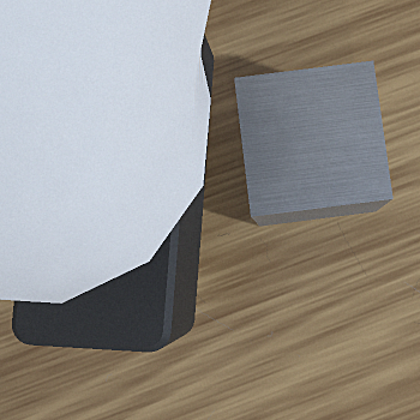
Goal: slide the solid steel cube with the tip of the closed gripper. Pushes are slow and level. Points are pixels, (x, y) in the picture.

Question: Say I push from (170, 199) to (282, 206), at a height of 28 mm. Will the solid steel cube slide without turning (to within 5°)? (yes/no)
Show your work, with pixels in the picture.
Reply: In the picture, it goes mostly right.
The center of mass is at (311, 150).
The push's line passes below the center of mass.
Pushing right, below the center of mass, turns it counterclockwise.
Answer: no
